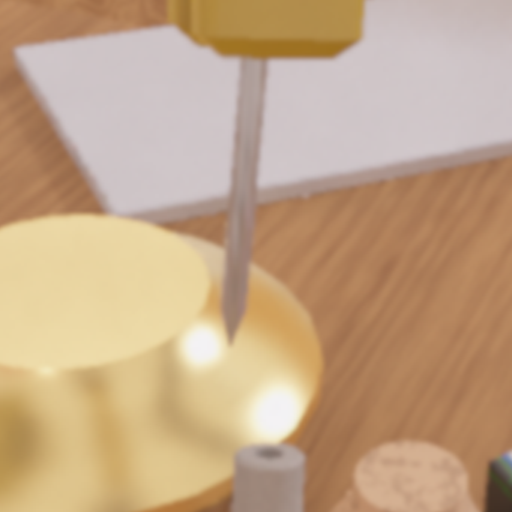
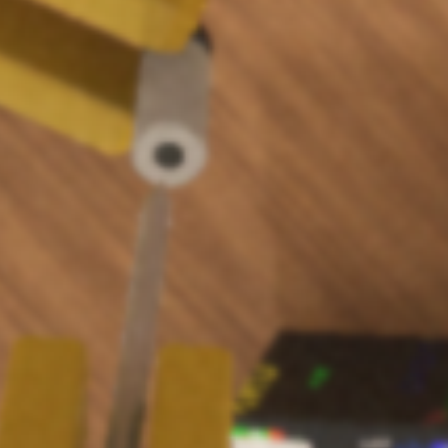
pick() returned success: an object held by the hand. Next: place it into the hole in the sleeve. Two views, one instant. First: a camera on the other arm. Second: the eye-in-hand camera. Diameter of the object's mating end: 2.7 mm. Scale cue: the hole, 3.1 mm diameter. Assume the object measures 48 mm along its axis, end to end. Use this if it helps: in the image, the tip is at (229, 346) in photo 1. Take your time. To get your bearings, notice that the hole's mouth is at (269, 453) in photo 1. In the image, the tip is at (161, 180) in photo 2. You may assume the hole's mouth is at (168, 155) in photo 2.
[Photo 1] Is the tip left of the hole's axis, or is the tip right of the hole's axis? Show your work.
Tip at (229, 346), hole at (269, 453)
Gap along the axis ≈ 11.8 mm
Pushed straight in, it lands at (226, 457)
Its miss has a component of 42.5 px left
Scale that way ≈ 9.82 px/mm
Offset = 42.5 / 9.82 = 4.3 mm
So: left
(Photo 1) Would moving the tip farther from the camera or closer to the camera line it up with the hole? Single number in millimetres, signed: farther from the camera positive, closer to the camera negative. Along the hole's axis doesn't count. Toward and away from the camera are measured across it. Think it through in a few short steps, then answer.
Photo 1: tip at (229, 346), hole at (269, 453)
Photo 2: tip at (161, 180), hole at (168, 155)
Let g be the gap along the axis, d the offset away from photo 1's camera, and s the offset to the right in photo 1
s ≈ -4.3 mm
In photo 1 it looks 10.4 mm out along the axis: 0.93 g + 0.37 d + 0.01 s = 10.4
In photo 2 it looks -0.4 mm across the axis (right is positive): 0.97 d - 0.24 s = -0.4
Solving: g = 11.8 mm, d = -1.5 mm
So: +1.5
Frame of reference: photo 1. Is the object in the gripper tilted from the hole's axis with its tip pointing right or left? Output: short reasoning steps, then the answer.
Tip at (229, 346)
20 mm back along its center line: (246, 148)
If it were straight, that would be at (235, 147)
The difference has a component of 11.8 px right
At about 10.49 px/mm, that's 11.8 / 10.49 = 1.1 mm
Its rear end leans asin(1.1 / 20) = 3° that way, so its tip points left
So: left
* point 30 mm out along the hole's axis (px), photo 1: (279, 165)
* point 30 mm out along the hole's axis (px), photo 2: (151, 346)
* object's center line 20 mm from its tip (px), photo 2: (140, 323)
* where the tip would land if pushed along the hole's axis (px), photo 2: (167, 114)
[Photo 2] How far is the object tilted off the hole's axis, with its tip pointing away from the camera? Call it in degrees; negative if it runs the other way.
-3
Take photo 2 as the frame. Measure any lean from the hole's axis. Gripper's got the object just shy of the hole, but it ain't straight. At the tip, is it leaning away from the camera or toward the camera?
Toward
